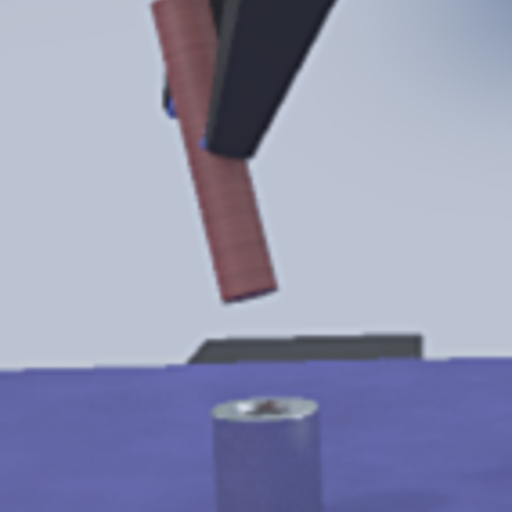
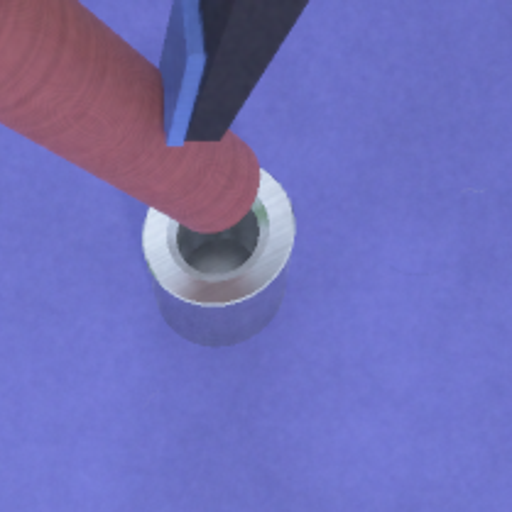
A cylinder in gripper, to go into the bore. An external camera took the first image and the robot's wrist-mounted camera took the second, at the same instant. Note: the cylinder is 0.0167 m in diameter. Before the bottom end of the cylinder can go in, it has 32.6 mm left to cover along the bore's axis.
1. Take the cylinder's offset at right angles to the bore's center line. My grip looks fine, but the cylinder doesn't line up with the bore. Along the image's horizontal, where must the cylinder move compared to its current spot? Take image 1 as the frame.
To the right of it.
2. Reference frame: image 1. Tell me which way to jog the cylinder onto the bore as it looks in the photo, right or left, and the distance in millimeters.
Right, 3 millimeters
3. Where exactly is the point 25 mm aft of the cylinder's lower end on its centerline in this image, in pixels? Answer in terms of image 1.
[229, 211]
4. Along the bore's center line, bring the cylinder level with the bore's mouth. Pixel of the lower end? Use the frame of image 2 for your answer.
[216, 245]
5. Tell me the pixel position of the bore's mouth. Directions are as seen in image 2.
[217, 231]
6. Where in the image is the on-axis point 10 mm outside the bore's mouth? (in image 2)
[216, 214]
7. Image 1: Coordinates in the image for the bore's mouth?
[265, 408]
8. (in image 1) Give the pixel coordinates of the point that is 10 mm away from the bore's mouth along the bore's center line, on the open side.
[263, 373]
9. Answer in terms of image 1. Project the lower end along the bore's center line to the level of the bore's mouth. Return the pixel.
[255, 409]
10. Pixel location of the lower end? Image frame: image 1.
[250, 296]
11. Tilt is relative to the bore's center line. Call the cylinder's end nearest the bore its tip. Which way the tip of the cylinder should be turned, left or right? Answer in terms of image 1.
It should be turned to the left.
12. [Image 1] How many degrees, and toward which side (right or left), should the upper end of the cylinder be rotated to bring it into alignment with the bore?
11° to the right
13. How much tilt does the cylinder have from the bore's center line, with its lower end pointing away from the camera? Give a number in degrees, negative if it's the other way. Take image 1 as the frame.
-17
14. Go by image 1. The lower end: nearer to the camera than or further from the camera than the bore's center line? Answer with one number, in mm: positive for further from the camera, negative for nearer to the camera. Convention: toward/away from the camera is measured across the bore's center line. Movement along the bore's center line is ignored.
-1
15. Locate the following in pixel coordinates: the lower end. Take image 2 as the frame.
[213, 184]
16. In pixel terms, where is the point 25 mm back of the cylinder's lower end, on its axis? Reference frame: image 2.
[158, 146]
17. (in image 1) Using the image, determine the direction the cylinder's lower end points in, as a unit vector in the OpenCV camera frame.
[0.24, 0.96, -0.14]
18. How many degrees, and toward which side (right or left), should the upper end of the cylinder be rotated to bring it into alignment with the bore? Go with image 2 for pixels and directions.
19° to the right
